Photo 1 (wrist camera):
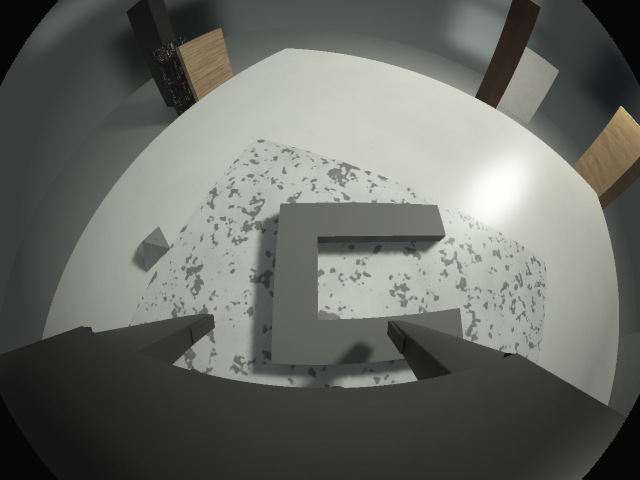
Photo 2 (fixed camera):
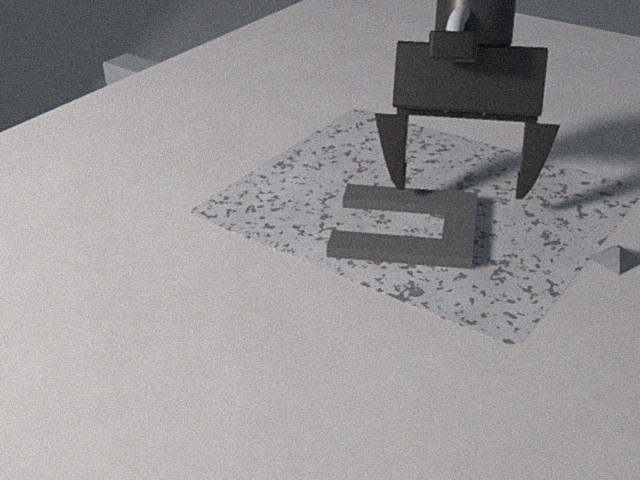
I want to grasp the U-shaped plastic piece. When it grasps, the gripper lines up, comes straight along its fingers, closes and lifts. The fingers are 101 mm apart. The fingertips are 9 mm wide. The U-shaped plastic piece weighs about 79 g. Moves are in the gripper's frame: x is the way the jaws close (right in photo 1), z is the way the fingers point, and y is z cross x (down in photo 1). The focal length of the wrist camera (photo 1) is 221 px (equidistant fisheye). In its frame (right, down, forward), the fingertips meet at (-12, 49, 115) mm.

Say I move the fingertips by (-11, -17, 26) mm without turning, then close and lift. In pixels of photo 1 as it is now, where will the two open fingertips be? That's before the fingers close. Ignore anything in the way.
(215, 283) and (362, 288)

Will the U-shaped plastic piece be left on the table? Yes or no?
No

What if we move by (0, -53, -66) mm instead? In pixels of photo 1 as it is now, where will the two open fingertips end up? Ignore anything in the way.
(120, 226) and (466, 226)

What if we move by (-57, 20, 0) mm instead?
(153, 334) and (287, 358)
